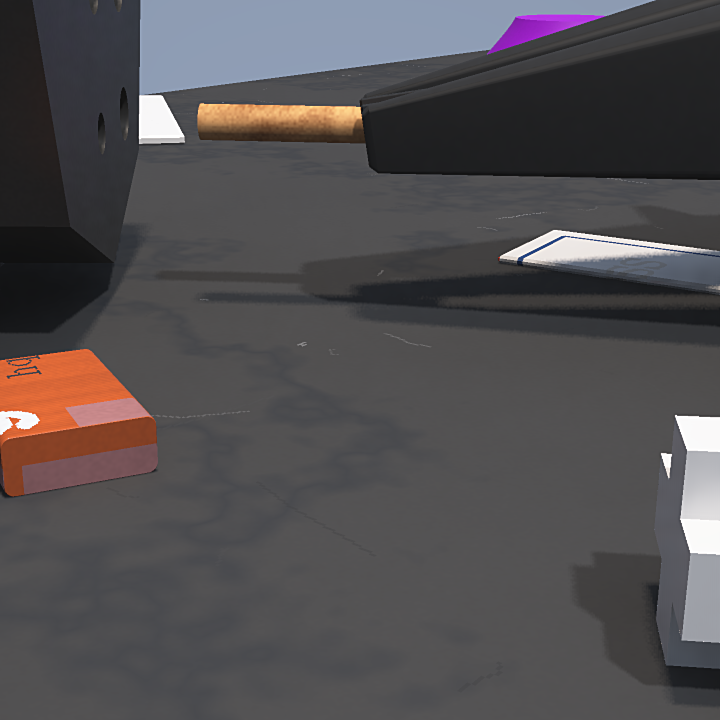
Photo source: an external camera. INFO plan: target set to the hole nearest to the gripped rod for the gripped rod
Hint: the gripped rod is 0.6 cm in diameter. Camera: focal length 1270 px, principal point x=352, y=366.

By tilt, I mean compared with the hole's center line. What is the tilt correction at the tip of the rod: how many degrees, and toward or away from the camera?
5° toward the camera
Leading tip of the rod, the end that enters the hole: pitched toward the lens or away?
Away
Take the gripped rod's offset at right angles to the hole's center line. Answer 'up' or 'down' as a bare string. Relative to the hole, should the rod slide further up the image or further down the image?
down
